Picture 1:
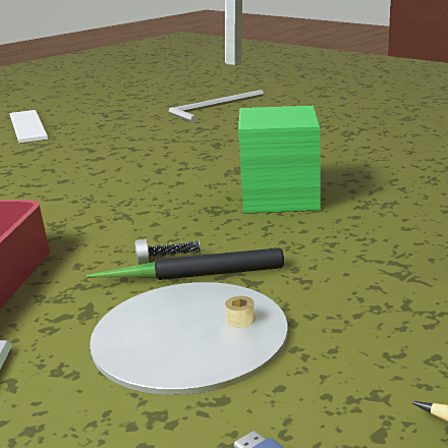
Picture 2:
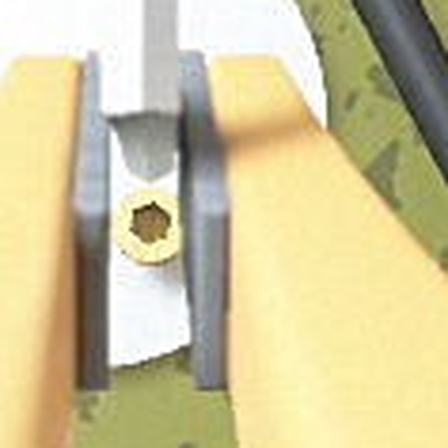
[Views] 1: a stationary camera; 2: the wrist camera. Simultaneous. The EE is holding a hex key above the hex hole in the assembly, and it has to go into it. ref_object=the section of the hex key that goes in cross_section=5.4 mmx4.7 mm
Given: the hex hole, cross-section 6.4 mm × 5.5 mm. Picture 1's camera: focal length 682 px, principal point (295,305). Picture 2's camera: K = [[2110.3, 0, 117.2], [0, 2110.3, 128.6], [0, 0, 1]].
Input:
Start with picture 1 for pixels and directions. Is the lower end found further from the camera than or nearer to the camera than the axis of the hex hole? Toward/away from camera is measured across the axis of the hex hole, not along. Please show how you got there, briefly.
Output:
Lower end at (233,63), hex hole at (239,303)
Gap along the axis ≈ 86.0 mm
Pushed straight in, it lands at (248,305)
Its miss has a component of 2.8 px nearer to the camera
Scale that way ≈ 1.35 px/mm
Offset = 2.8 / 1.35 = 2.1 mm
=> nearer
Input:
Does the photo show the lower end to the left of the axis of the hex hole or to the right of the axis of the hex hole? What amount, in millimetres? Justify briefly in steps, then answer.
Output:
Lower end at (233,63), hex hole at (239,303)
Gap along the axis ≈ 86.0 mm
Pushed straight in, it lands at (248,305)
Its miss has a component of 9.0 px to the right
Scale that way ≈ 2.7 px/mm
Offset = 9.0 / 2.7 = 3.3 mm
=> right, 3.3 mm
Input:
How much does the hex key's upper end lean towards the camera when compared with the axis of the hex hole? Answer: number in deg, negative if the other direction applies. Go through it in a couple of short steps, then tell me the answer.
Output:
Lower end at (233,63)
10 mm back along its center line: (233,28)
If it were straight, that would be at (230,28)
The difference has a component of 0.2 px nearer to the camera
At about 0.53 px/mm, that's 0.2 / 0.53 = 0.4 mm
Its upper end leans asin(0.4 / 10) = 2° that way, so its lower end points further from the camera
=> 2
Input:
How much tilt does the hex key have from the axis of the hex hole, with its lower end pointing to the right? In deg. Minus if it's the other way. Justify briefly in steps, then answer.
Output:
Lower end at (233,63)
10 mm back along its center line: (233,28)
If it were straight, that would be at (230,28)
The difference has a component of 2.5 px to the right
At about 3.36 px/mm, that's 2.5 / 3.36 = 0.7 mm
Its upper end leans asin(0.7 / 10) = 4° that way, so its lower end points to the left
=> -4
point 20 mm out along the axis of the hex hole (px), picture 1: (235,254)
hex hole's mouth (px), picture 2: (150,223)
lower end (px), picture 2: (150,158)
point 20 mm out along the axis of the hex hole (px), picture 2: (151,205)
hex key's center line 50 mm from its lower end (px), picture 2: (146,117)
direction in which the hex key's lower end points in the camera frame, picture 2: [0.02, 0.08, 1.00]
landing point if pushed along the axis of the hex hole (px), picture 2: (146,250)
